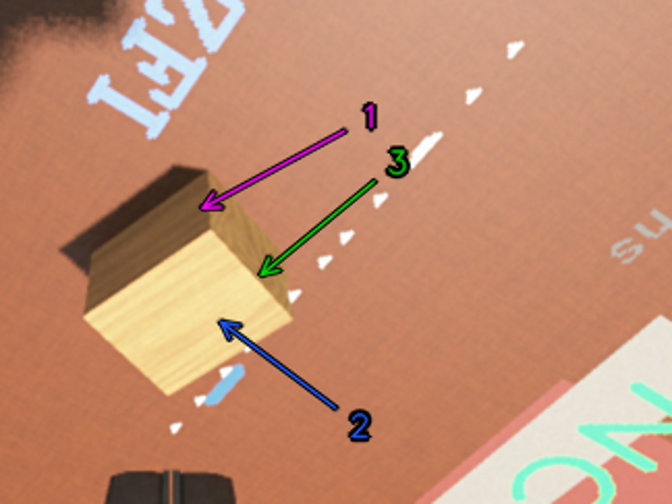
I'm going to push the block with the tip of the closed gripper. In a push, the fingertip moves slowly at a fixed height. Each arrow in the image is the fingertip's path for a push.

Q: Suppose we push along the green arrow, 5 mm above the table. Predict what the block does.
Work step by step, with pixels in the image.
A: The push goes from (374, 181) to (261, 274).
In the image, it goes mostly left.
The center of mass is at (187, 284). Projected to the push's height, it's at (187, 266).
The push's line passes below the center of mass.
Pushing left, below the center of mass, turns it clockwise.
Answer: It slides, and turns clockwise by about 20° (seen from above).
